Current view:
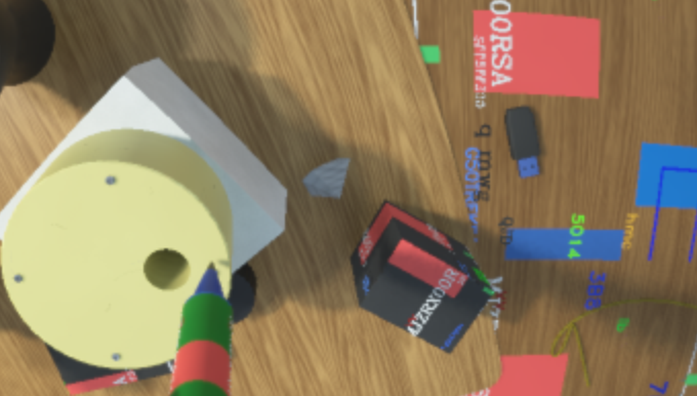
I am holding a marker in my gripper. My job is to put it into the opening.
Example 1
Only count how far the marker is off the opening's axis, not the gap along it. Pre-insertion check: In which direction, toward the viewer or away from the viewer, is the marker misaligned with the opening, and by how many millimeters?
Toward the viewer, 8.0 mm
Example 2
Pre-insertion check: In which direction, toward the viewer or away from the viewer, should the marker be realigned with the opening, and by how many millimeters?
Away from the viewer, 8.0 mm
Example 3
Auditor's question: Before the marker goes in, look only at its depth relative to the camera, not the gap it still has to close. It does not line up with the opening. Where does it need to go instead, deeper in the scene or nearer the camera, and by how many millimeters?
Deeper in the scene, 8.0 mm
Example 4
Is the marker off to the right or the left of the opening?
It's off to the right.
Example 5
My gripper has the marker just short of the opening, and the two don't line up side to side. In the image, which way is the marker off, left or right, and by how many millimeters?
Right, 18.2 mm
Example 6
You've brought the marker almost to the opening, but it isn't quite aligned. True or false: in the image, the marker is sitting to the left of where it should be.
False
